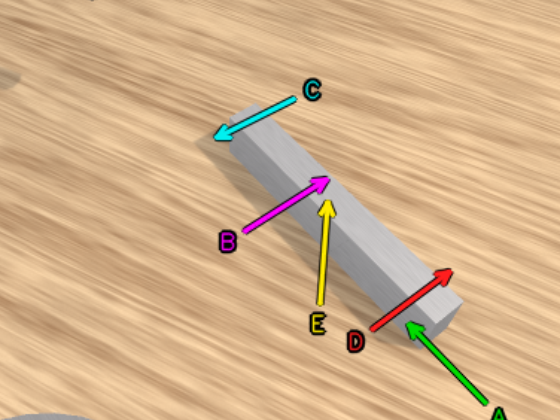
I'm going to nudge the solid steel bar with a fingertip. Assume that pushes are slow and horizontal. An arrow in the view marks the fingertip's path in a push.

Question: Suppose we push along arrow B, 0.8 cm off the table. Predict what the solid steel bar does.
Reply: It slides, and turns clockwise by about 25° (seen from above).
